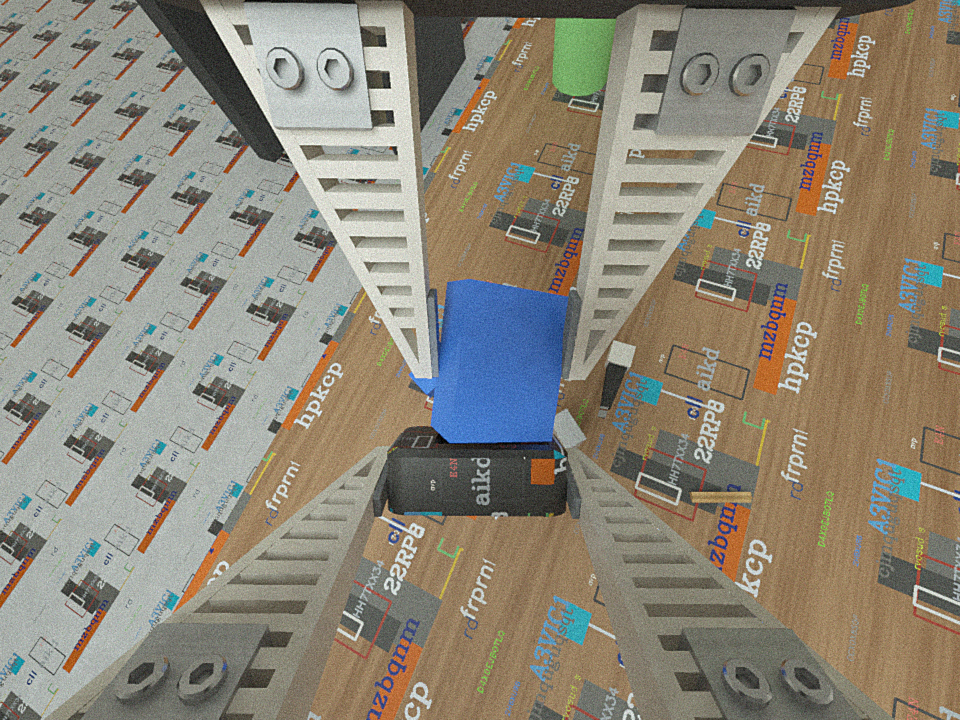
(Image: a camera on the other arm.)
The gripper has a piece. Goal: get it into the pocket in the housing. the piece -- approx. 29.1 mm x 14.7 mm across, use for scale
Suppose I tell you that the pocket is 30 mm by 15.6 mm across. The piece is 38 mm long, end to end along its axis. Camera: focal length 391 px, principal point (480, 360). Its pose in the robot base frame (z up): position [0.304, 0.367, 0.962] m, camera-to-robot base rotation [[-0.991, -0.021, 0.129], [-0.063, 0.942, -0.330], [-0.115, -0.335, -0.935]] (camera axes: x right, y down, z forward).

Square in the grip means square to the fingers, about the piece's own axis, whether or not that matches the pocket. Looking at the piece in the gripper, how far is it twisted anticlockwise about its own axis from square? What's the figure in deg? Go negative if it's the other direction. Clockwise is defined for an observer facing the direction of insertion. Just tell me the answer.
25
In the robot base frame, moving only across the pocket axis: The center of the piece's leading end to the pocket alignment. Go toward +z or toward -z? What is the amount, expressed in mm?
4.1 mm -z
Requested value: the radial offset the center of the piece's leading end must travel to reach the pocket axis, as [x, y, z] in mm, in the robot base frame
[0.5, -1.8, -4.1]
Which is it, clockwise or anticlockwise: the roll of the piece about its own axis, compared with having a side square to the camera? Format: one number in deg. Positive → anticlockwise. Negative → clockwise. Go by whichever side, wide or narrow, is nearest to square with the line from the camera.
28
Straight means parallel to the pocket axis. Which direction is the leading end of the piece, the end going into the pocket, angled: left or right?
left
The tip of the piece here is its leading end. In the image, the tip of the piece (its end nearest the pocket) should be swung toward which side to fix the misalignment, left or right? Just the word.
right
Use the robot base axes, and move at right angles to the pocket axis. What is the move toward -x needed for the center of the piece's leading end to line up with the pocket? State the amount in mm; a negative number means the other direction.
-0.5
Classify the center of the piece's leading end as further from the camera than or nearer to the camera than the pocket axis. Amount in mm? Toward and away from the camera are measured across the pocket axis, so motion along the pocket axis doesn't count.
4.6 mm nearer
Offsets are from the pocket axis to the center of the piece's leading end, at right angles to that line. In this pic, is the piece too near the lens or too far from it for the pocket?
Too near
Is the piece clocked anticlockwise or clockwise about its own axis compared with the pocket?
anticlockwise
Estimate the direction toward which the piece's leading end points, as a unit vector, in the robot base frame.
[0.11, 0.91, -0.40]
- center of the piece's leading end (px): (490, 433)
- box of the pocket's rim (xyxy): [433, 428, 549, 444]
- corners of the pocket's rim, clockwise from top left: (439, 428), (539, 429), (549, 444), (433, 443)
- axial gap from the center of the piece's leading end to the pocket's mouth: 2.0 mm
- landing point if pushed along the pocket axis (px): (490, 440)
